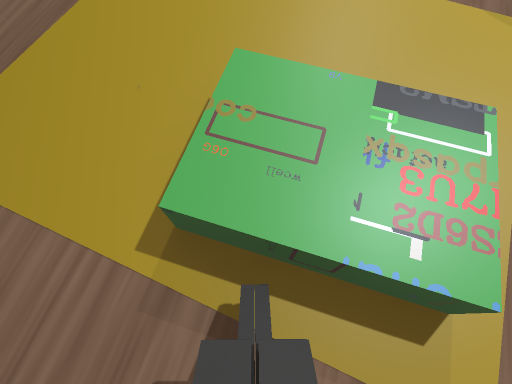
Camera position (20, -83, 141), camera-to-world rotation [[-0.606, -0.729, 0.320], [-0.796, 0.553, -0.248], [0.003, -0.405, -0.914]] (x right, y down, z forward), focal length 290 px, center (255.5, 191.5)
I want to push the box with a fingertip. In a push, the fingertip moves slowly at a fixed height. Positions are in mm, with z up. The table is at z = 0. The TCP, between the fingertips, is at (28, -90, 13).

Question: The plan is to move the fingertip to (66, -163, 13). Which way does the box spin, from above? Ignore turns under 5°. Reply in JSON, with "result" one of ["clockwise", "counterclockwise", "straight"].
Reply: {"result": "clockwise"}

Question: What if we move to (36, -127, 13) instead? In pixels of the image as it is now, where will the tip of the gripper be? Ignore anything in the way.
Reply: (309, 227)

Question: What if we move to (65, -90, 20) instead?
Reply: (203, 219)

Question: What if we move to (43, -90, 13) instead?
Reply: (233, 263)

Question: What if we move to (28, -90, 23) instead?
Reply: (254, 290)
